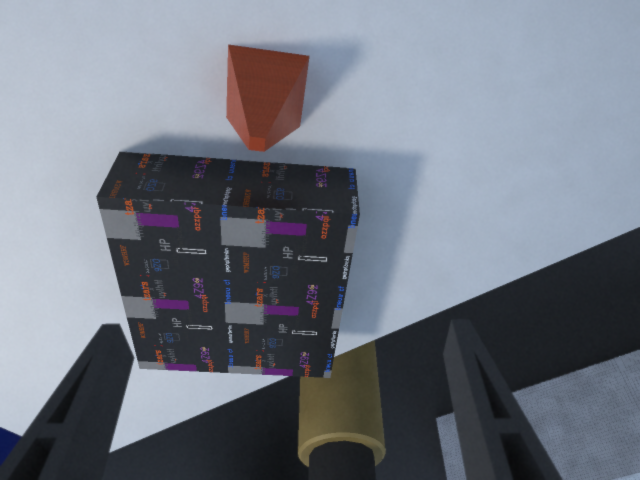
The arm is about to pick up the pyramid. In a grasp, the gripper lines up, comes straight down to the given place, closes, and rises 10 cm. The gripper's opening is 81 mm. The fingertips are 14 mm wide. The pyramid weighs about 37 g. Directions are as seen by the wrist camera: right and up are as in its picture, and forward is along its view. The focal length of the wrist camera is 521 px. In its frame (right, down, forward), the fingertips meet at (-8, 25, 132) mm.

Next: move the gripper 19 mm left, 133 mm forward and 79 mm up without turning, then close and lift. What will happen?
It's held firmly, and lifts cleanly.

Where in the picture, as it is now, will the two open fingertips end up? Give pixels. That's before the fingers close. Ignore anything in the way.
(185, 135) and (344, 132)

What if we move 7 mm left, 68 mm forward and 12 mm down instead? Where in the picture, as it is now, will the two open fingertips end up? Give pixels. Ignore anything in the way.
(175, 337) and (385, 334)

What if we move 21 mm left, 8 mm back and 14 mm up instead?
(25, 288) and (365, 283)
